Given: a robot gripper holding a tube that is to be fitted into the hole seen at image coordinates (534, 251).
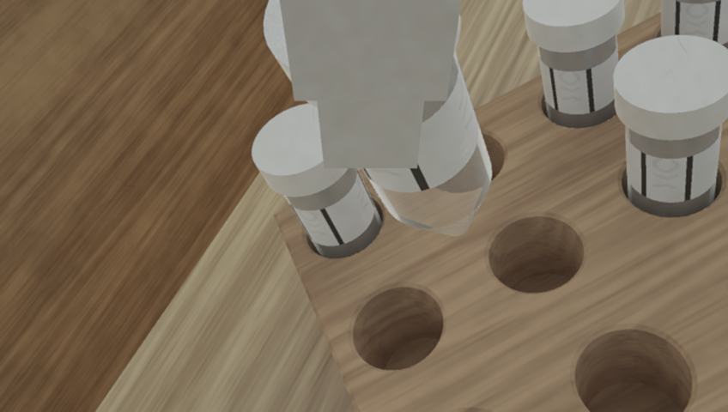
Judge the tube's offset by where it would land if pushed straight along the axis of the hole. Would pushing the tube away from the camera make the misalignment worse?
No

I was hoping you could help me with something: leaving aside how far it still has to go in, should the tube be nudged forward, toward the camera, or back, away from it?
back

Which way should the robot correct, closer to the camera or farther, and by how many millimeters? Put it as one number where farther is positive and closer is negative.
+20 mm

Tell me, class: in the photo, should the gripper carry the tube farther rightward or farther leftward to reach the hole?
It should carry it farther rightward.

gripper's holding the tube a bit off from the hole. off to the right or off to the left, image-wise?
to the left

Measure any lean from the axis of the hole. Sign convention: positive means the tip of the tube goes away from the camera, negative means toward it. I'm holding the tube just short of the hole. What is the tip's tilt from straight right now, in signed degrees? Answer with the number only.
10

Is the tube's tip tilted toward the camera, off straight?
No.
